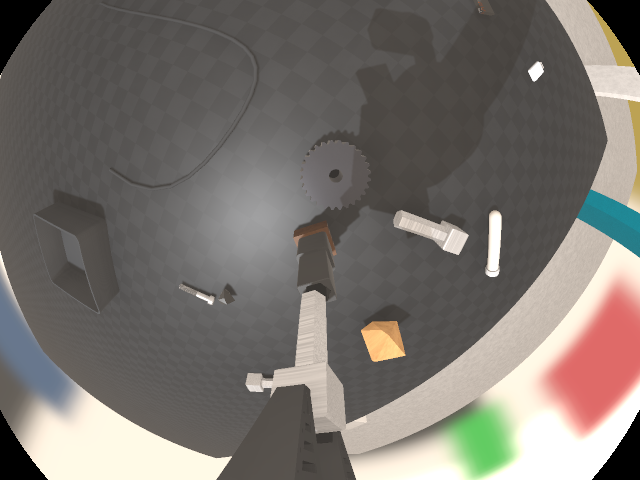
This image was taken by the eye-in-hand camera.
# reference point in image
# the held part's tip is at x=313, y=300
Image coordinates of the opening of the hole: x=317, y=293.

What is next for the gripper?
Swing the held part's tail end 2° to the right, pivoting on its tip. Turn it 3° clockwise, as seen from its tail end. Shift the held part 2 mm to the right and 3 mm toward the viewer. Then guide it straight in.
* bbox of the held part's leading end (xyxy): [300, 290, 325, 309]
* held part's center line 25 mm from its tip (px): x=311, y=334
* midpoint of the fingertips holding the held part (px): x=309, y=402
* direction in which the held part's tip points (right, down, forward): [0.00, -0.44, 0.90]
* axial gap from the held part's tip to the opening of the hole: 1 mm
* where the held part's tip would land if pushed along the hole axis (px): x=312, y=298
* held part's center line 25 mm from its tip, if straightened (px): x=313, y=333
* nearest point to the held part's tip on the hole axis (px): x=317, y=295
